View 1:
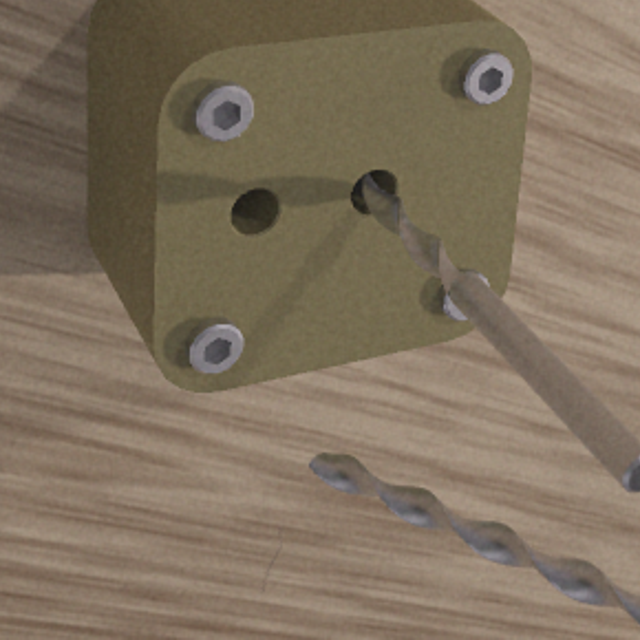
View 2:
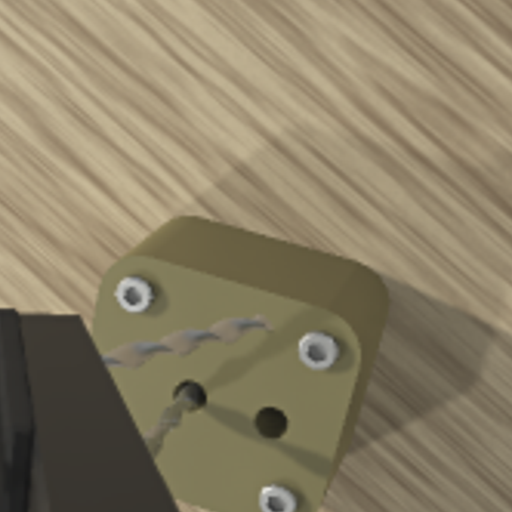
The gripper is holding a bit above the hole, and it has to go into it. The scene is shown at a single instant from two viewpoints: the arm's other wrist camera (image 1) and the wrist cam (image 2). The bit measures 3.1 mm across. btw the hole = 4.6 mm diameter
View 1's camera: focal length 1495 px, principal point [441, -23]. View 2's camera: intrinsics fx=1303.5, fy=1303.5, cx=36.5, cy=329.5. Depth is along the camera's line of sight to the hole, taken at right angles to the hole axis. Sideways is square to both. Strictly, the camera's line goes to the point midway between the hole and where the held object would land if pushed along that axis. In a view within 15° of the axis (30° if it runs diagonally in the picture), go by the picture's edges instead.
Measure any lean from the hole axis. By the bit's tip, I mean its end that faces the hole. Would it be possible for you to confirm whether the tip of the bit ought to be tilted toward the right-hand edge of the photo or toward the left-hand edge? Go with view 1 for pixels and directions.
It ought to be tilted toward the right-hand edge.

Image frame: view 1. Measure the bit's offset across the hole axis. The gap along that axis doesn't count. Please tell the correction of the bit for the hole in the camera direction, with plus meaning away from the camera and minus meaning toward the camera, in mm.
-16.9 mm

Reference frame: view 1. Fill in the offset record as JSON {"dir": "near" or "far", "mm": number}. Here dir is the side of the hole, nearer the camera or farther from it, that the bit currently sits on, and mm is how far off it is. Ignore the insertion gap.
{"dir": "far", "mm": 16.9}
